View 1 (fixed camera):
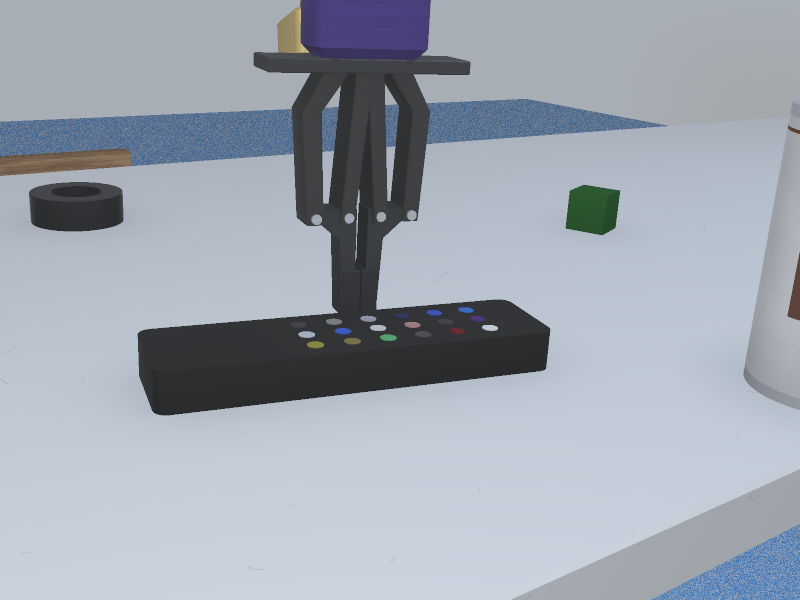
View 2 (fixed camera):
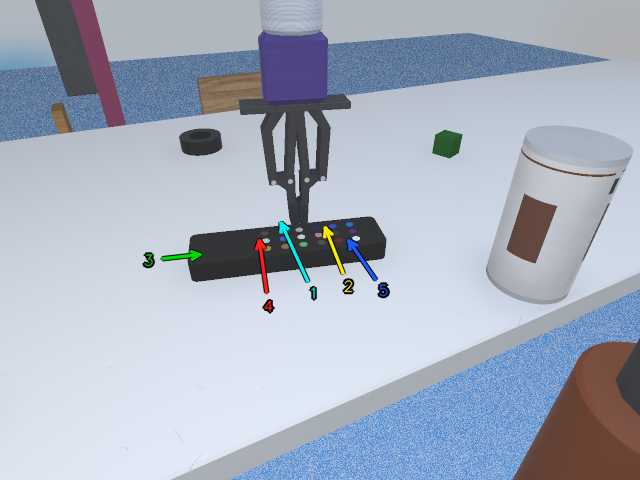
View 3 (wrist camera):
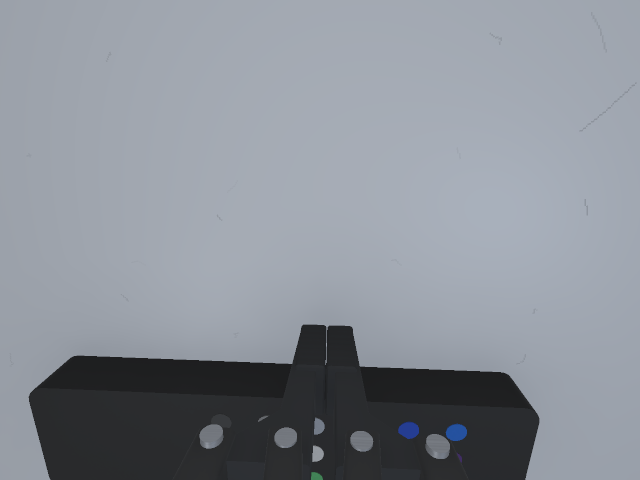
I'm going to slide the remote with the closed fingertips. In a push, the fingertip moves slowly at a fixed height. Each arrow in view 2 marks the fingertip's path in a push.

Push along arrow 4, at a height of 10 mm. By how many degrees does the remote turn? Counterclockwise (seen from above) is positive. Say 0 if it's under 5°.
-27
